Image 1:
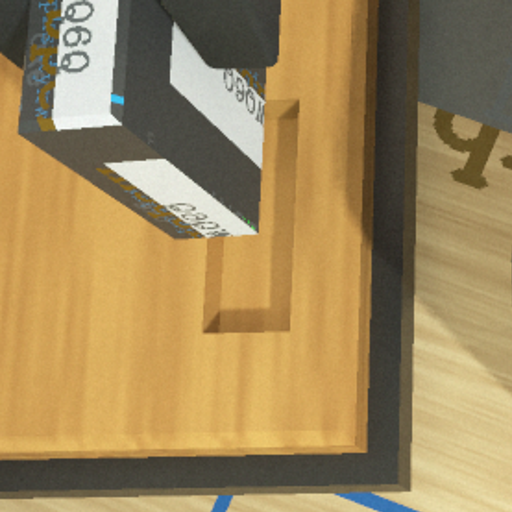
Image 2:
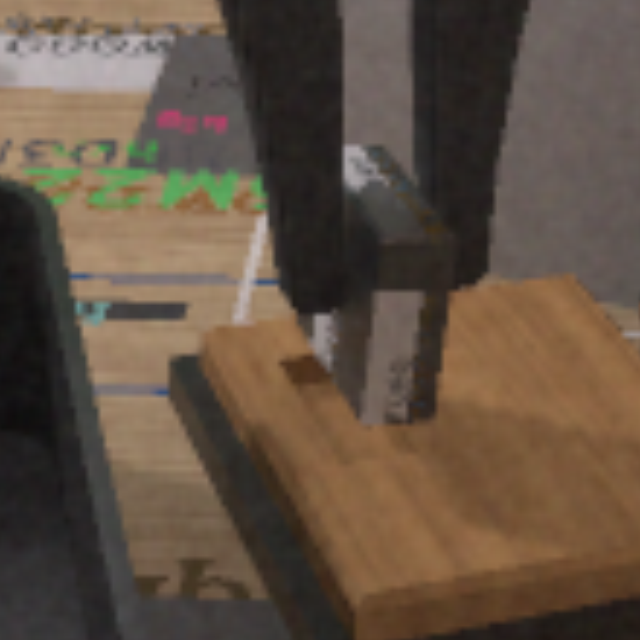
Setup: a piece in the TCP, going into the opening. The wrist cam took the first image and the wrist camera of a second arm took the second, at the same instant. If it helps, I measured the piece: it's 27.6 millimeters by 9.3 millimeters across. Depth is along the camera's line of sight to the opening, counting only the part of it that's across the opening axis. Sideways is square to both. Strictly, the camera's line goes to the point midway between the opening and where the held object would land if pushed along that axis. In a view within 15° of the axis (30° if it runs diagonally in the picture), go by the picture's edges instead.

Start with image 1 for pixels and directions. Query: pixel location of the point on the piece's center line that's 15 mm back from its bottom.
x=146, y=40

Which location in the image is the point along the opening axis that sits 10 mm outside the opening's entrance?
x=216, y=176

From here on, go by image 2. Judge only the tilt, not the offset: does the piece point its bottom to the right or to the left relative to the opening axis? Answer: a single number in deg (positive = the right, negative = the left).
-5.7

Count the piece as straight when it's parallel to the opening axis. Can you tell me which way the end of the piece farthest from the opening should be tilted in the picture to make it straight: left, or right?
Left

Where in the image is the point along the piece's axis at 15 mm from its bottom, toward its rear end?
x=375, y=264

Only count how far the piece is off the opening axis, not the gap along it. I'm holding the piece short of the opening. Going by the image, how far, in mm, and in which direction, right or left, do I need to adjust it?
2.1 mm, left

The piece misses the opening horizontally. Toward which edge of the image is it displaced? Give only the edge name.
right

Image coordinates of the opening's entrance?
x=345, y=404

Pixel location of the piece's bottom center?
x=362, y=373

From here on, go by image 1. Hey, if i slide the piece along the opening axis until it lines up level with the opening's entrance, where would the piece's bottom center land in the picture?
x=255, y=154

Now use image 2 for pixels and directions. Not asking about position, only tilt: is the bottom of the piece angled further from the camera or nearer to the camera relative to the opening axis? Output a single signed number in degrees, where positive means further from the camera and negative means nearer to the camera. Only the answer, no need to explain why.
-1.9

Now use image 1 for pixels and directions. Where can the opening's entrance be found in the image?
x=251, y=213

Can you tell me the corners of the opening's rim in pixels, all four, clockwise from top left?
x=215, y=101, x=299, y=98, x=289, y=331, x=202, y=333

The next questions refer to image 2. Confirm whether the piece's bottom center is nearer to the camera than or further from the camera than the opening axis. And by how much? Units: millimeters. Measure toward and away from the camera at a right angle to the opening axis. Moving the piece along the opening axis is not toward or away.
Nearer, 7.1 mm

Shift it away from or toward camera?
Away

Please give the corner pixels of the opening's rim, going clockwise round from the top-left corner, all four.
x=277, y=359, x=349, y=348, x=418, y=452, x=340, y=465

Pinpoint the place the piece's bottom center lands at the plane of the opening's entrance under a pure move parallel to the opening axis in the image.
x=362, y=432

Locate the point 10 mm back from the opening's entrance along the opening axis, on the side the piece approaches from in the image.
x=345, y=336

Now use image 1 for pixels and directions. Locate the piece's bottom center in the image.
x=226, y=117
